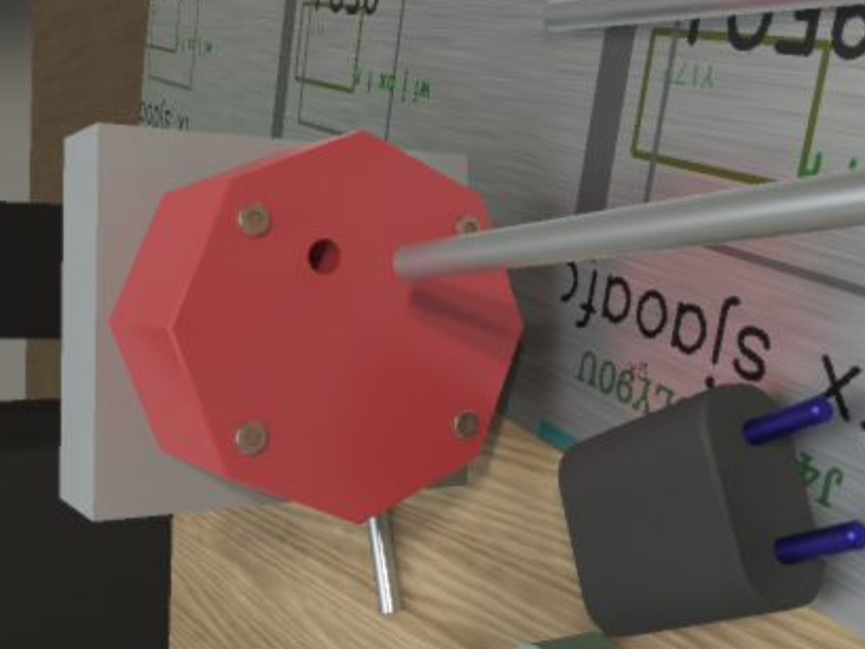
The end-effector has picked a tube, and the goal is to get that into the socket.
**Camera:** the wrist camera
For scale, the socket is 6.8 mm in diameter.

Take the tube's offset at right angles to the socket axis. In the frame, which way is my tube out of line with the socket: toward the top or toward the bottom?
bottom
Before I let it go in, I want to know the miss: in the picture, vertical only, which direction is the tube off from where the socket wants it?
Down
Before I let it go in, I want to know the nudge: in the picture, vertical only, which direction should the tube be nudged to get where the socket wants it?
Up
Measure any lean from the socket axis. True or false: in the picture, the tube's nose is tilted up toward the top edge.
False
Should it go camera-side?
Yes.
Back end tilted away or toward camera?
away
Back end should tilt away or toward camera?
toward
